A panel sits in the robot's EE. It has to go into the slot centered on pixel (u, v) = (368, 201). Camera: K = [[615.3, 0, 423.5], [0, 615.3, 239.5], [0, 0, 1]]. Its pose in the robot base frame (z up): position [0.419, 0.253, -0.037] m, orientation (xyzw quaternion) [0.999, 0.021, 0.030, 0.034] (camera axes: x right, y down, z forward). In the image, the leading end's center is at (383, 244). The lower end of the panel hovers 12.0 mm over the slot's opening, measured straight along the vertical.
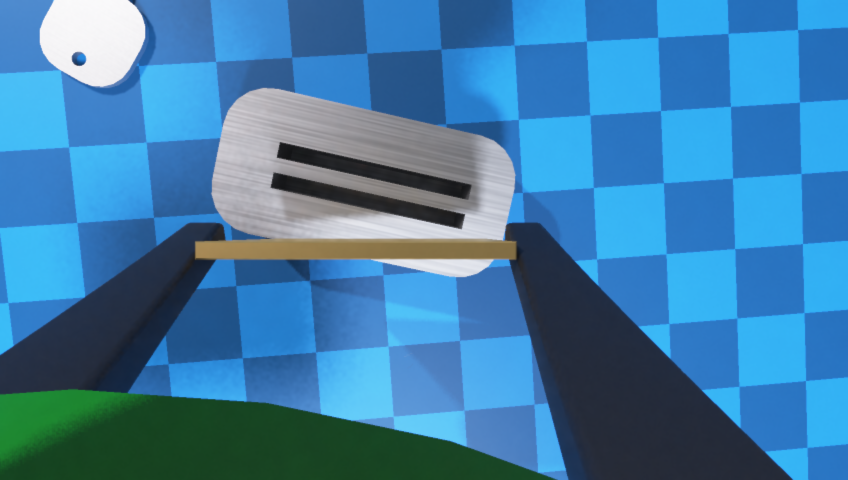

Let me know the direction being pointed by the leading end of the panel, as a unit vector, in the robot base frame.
[0.07, -0.05, -1.00]
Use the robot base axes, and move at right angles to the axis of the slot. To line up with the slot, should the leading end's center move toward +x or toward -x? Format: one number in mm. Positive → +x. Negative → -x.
-4
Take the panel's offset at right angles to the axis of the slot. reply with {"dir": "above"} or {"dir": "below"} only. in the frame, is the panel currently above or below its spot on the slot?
{"dir": "below"}
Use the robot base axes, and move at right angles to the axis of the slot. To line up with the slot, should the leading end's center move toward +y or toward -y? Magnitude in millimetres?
10 mm +y
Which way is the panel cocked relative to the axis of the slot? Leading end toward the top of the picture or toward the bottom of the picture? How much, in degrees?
3° down
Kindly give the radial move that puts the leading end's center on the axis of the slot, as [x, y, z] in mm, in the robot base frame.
[-4.1, 9.8, 0.0]
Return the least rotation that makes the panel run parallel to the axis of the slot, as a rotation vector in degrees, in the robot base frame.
[3, 4, 0]
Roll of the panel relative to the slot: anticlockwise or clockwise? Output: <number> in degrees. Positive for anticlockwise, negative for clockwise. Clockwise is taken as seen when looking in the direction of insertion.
12
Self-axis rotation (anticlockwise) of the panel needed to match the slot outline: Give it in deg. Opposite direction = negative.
-12
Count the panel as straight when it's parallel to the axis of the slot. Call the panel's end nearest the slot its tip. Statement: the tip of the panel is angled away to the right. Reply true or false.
true
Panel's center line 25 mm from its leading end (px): (373, 246)
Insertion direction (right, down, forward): [-0.06, -0.07, 1.00]
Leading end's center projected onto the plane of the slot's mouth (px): (383, 240)
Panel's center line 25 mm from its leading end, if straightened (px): (382, 253)
